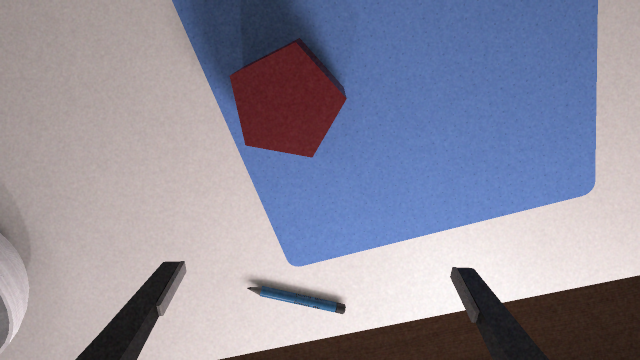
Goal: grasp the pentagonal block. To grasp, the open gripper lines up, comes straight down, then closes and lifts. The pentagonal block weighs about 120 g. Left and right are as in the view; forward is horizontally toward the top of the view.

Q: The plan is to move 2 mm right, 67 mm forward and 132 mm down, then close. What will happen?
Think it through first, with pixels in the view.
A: Open fingertips: [245, 43] and [401, 46]
Their height above the table: 22 mm
Way in: clear.
The fingers overlap it by 15 mm from their tips.
They only catch its edge, so the first finger pushes it aside.
Answer: A finger catches its edge, and pushes it aside.
